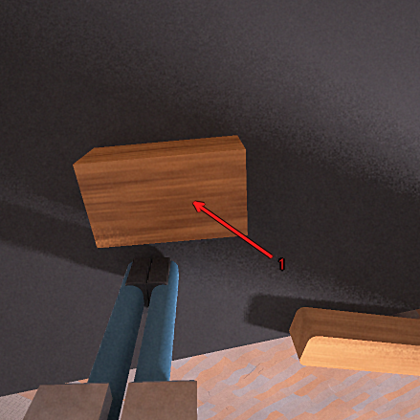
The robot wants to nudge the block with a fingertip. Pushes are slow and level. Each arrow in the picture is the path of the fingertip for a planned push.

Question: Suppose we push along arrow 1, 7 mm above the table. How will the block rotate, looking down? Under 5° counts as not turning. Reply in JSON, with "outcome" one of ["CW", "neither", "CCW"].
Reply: {"outcome": "CCW"}
